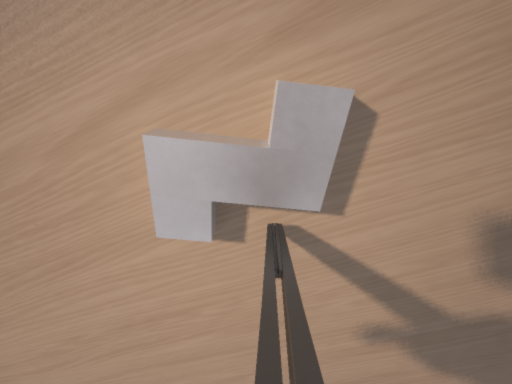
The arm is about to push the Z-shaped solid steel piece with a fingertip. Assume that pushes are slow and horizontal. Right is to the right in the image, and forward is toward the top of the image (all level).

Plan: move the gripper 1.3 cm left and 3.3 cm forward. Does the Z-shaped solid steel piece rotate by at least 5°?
Yes.

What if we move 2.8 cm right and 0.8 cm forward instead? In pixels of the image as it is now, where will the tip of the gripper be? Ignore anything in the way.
(328, 215)

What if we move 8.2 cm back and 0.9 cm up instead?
(270, 332)
